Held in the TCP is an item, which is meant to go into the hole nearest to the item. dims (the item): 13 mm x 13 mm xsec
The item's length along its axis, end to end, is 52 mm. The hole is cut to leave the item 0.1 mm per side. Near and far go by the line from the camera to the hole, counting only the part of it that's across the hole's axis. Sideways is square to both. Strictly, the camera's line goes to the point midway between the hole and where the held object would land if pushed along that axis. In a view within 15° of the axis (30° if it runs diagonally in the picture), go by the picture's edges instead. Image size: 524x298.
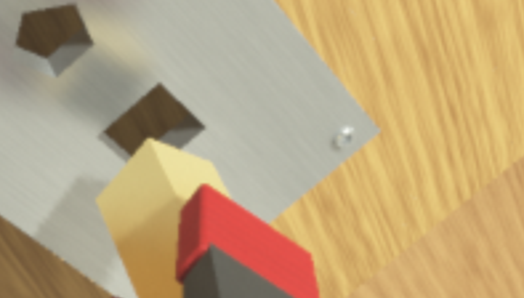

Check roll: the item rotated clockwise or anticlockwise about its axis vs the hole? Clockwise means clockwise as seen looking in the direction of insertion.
anticlockwise
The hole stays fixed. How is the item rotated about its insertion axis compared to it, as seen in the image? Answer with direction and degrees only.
counterclockwise 15.5 degrees
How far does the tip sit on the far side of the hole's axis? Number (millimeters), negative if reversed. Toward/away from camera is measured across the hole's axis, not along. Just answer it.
-2.6
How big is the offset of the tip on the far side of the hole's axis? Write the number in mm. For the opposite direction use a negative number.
-2.6
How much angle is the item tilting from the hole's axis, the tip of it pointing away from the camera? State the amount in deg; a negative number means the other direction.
-7.4
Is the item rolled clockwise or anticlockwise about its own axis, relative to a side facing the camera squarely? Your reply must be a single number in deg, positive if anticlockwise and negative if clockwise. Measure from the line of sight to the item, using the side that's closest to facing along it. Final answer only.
+33.0
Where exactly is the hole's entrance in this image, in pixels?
(152, 132)
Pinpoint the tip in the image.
(152, 176)
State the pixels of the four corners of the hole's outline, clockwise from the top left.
(96, 136), (159, 81), (206, 127), (145, 179)
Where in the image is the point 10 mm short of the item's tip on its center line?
(175, 224)
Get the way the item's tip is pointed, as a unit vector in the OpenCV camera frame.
[-0.36, -0.70, 0.62]
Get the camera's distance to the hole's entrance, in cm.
17.4 cm
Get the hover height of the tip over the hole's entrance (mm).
12.3
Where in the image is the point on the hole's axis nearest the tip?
(178, 177)
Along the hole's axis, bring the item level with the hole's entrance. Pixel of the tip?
(127, 131)
